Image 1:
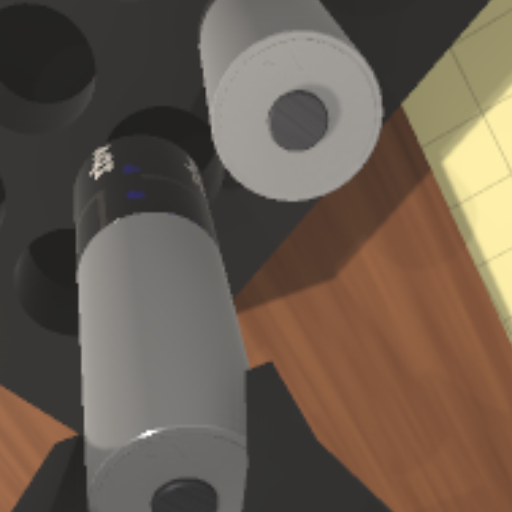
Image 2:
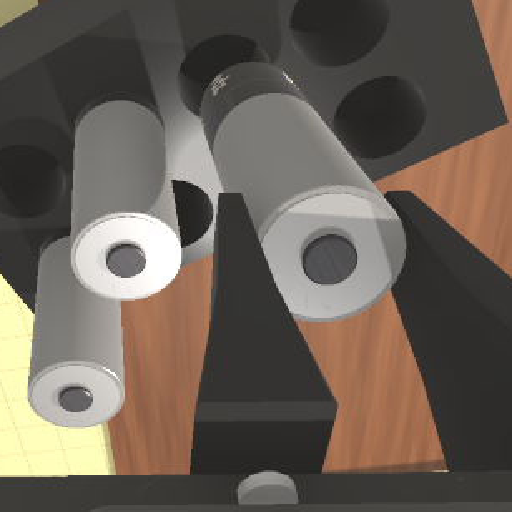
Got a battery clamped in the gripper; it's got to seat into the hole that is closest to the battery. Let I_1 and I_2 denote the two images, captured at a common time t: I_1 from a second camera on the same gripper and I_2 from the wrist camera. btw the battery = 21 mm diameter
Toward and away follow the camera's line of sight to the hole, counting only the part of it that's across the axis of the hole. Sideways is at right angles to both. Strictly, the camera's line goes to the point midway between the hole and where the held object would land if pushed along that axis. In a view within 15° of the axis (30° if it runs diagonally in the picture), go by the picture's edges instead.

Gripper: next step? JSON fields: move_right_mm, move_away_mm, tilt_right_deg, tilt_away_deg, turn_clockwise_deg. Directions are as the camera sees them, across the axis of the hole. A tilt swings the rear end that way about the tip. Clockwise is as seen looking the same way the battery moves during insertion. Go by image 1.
{"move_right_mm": 3.9, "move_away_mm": -0.5, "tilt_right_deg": -5, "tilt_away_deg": -9, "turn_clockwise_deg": 0}
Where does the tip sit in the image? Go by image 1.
[138, 193]
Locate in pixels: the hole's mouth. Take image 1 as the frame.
[162, 167]
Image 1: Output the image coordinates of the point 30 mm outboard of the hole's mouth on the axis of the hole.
[162, 231]
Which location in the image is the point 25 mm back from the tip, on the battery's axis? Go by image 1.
[150, 277]
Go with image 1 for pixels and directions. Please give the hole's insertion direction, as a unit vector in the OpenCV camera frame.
[-0.01, -0.47, 0.88]
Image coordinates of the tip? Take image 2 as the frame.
[248, 109]
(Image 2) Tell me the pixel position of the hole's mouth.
[224, 79]
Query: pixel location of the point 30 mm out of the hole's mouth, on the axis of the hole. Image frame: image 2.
[244, 144]
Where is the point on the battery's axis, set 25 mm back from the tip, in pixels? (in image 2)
[269, 148]
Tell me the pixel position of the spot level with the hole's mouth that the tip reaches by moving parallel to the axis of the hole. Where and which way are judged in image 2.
[240, 84]
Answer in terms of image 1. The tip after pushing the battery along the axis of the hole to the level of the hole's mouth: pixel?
[140, 169]
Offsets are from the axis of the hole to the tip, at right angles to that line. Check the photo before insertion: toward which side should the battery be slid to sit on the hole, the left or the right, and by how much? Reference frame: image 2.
The left, 3.0 mm
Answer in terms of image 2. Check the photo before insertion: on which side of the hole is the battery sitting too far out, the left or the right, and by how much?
The right, 3.0 mm
